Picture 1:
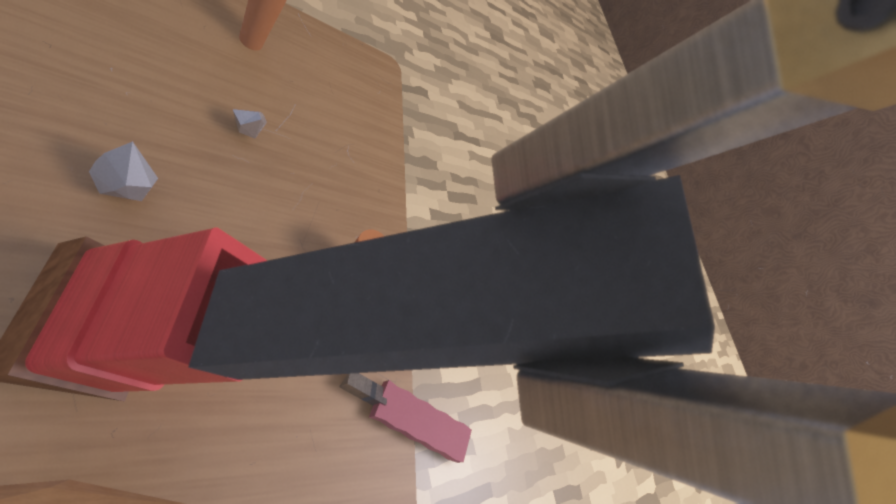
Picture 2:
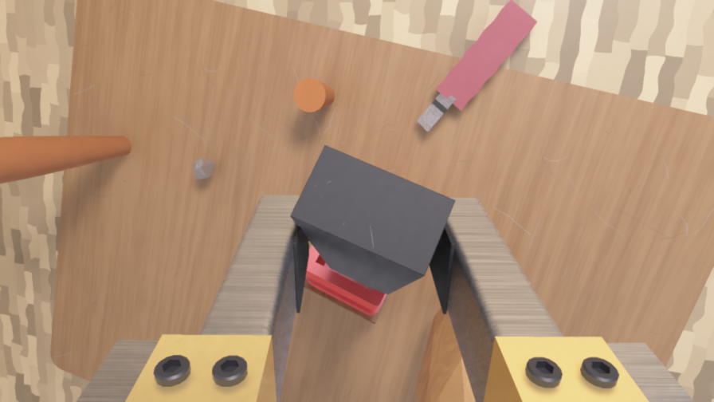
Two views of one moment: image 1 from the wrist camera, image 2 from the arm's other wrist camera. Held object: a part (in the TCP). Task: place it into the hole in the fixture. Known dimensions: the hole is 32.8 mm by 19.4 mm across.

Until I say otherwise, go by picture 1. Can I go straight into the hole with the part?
No. Swing the part's tail end 3° to the far side, pivoting on its tip. Turn it 3° clockwise, as seen from its tail end. Shift the part 7 mm toward the top of the picture and 3 mm to the far side. Then slide it straight in.

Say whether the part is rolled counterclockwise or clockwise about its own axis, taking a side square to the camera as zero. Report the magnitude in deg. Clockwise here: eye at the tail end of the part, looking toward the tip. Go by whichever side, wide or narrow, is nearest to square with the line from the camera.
24° clockwise

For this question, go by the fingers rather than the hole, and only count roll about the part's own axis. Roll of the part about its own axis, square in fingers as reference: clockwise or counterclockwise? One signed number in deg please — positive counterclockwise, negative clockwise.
-24
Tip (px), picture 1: (228, 325)
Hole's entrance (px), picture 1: (228, 304)
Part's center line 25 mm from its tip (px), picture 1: (285, 317)
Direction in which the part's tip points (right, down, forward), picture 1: [-0.90, 0.16, 0.41]
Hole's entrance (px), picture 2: (352, 259)
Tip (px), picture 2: (366, 265)
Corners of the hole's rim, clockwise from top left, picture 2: (333, 228), (390, 257), (373, 291), (315, 262)
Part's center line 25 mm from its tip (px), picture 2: (366, 260)
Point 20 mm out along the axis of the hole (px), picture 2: (352, 252)
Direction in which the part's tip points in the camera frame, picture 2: [0.01, 0.23, 0.97]
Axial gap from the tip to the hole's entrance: 3 mm
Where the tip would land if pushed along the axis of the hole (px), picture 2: (366, 266)
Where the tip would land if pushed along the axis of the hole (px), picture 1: (221, 325)
